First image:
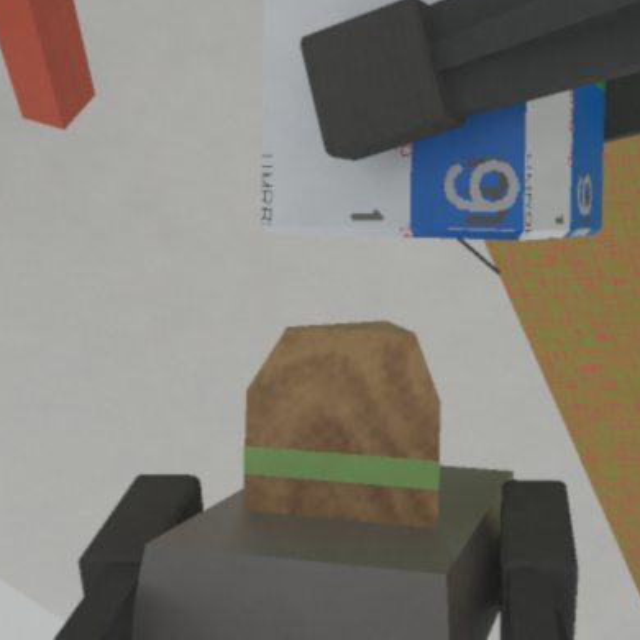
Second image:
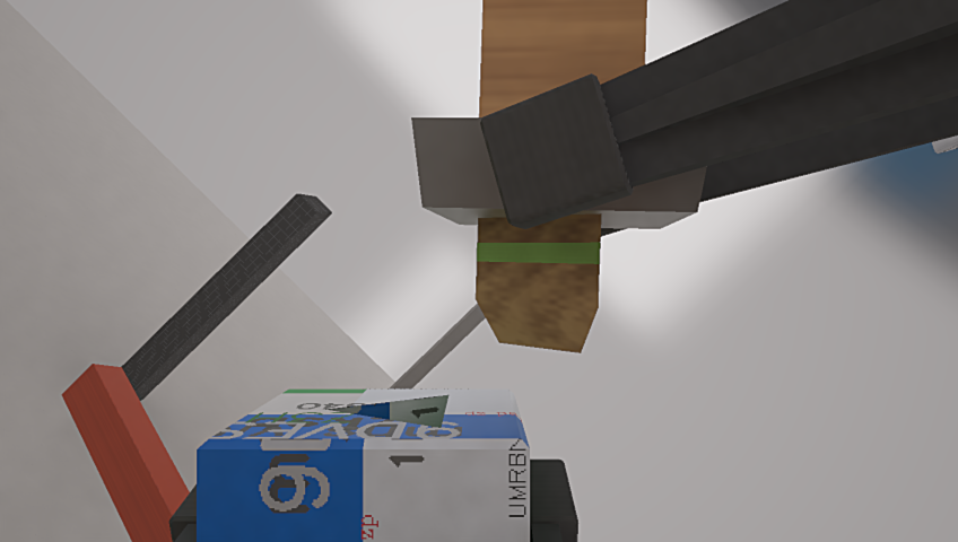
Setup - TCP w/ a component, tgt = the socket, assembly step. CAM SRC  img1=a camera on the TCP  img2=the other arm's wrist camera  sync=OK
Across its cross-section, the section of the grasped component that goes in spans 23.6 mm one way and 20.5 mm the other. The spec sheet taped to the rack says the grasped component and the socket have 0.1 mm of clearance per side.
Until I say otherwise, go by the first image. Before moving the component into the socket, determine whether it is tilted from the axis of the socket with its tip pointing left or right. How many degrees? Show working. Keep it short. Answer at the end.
Tip at (363,326)
30 mm back along its center line: (356,569)
If it were straight, that would be at (359,566)
The difference has a component of 3.1 px left
At about 8.18 px/mm, that's 3.1 / 8.18 = 0.4 mm
Its rear end leans asin(0.4 / 30) = 1° that way, so its tip points right
So: Right, 1°
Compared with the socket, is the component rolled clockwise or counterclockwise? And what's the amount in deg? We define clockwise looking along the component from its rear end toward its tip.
Clockwise, 8°
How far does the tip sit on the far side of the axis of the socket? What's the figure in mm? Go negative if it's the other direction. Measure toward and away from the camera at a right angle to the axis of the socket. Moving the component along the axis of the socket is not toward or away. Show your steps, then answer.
The first image: tip at (363,326), socket at (442,235)
The second image: tip at (552,345), socket at (405,409)
Let g be the gap along the axis, d the offset away from the first image's camera, and s the offset to the right in the first image
s ≈ -10.5 mm
In the first image it looks 11.4 mm out along the axis: 1.0 g - 0.02 d = 11.4
In the second image it looks 25.0 mm across the axis (right is positive): -0.85 d - 0.53 s = 25.0
Solving: g = 10.9 mm, d = -22.9 mm
So: -22.9
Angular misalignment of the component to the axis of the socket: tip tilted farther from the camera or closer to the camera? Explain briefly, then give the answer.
Tip at (363,326)
30 mm back along its center line: (356,569)
If it were straight, that would be at (359,566)
The difference has a component of 3.1 px closer to the camera
At about 3.35 px/mm, that's 3.1 / 3.35 = 0.9 mm
Its rear end leans asin(0.9 / 30) = 2° that way, so its tip points farther from the camera
So: Farther
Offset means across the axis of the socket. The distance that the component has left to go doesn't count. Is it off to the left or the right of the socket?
left
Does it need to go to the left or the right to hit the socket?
right
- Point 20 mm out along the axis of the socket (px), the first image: (440,367)
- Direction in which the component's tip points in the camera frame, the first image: [0.03, -1.00, 0.00]
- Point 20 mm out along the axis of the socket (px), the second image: (405,292)
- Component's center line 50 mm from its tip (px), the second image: (562,54)
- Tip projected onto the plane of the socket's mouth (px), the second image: (552,409)
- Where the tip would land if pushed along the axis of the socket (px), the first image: (364,237)
